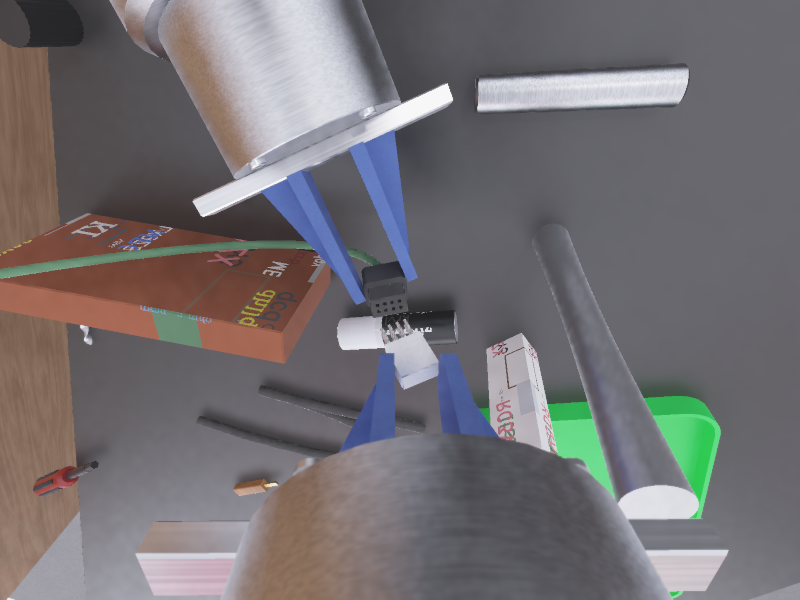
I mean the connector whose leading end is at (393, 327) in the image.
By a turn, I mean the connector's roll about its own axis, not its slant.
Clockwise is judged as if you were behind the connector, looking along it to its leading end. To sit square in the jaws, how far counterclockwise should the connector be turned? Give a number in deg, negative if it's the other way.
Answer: -7
